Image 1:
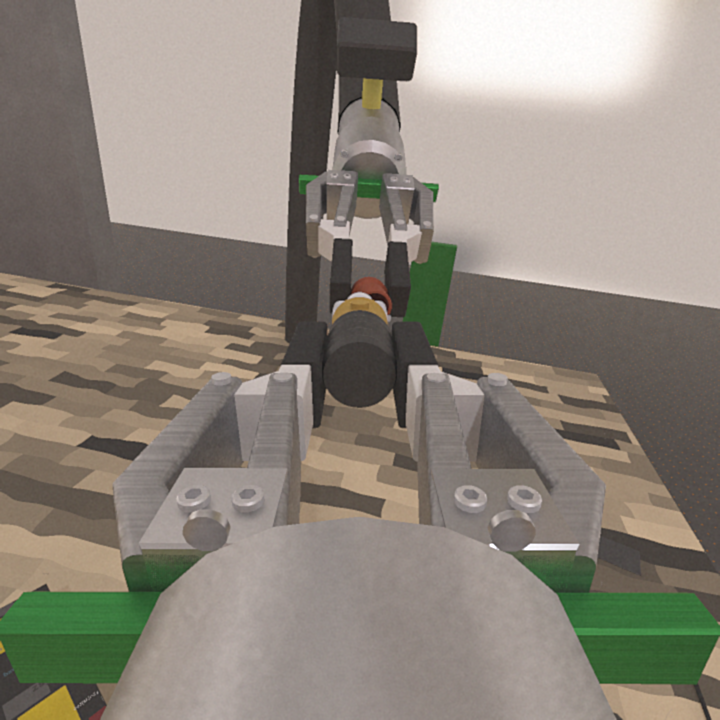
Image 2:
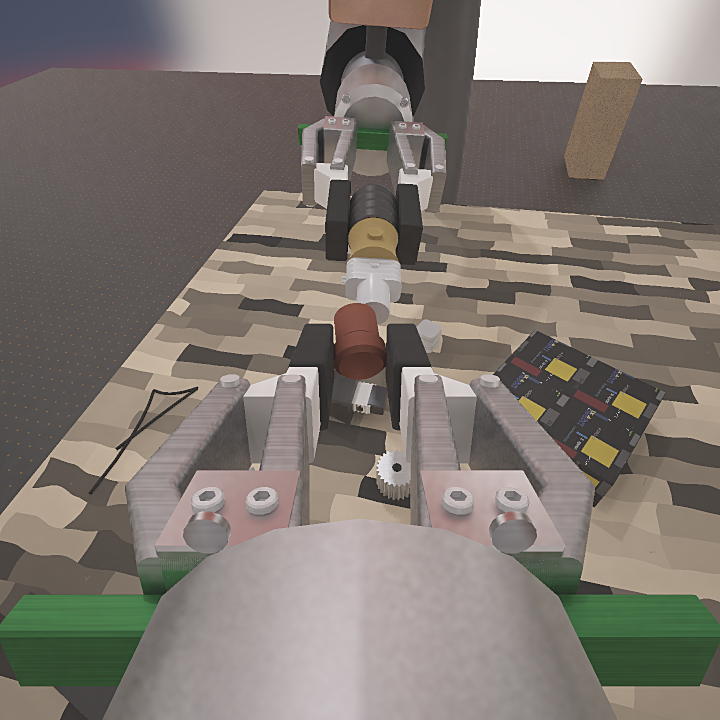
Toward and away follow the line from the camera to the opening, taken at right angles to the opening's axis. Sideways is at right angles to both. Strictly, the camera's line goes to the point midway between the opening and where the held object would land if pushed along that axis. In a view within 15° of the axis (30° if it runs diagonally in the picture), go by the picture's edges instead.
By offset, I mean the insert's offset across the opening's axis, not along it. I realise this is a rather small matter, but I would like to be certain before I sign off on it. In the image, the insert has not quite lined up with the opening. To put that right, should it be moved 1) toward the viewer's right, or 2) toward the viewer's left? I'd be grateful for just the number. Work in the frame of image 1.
1
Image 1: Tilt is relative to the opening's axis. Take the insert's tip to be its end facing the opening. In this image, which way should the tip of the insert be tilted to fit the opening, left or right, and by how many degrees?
Left, 6 degrees
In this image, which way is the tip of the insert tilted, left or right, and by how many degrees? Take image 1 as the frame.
Right, 6 degrees
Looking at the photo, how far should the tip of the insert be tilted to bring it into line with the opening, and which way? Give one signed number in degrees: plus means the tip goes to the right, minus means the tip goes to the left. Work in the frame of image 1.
-6°
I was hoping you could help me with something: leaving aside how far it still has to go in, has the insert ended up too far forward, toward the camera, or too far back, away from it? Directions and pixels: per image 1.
forward
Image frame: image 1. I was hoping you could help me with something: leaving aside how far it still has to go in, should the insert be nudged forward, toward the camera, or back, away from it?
back
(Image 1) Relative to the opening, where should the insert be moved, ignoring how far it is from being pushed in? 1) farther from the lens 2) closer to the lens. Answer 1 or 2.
1
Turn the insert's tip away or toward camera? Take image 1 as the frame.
toward
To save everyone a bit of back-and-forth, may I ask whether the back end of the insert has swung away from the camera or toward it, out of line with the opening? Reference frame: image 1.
Toward
